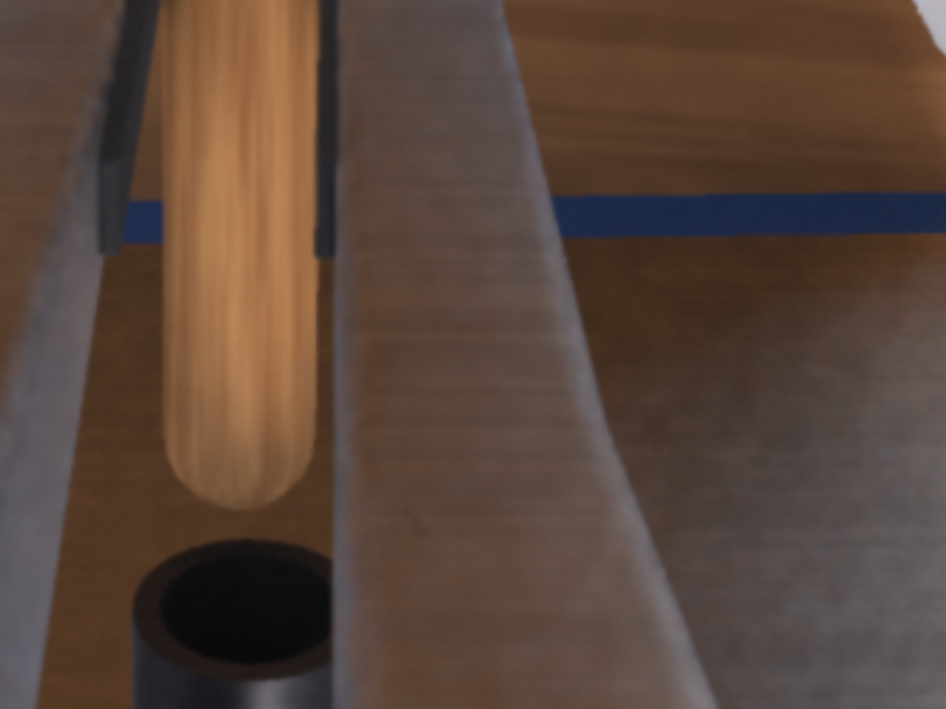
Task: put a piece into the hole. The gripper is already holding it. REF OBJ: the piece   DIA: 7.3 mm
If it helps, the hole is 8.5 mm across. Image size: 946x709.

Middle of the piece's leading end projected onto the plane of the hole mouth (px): [239, 523]
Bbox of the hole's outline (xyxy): [160, 554, 339, 664]

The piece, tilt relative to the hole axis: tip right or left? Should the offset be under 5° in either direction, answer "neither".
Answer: neither
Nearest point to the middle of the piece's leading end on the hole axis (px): [249, 582]
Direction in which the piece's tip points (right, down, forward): [-0.01, 0.96, 0.29]
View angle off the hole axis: 54°
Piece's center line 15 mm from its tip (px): [240, 215]

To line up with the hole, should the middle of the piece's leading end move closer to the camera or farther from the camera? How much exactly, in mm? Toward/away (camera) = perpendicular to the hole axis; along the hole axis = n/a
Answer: 6.8 mm closer
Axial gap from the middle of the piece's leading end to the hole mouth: 1.4 mm
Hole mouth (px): [249, 607]
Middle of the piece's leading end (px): [239, 498]

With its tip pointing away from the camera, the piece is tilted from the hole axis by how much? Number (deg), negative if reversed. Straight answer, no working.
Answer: -6
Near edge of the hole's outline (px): [248, 664]

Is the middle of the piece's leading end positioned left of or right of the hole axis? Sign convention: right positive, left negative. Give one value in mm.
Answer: -0.6
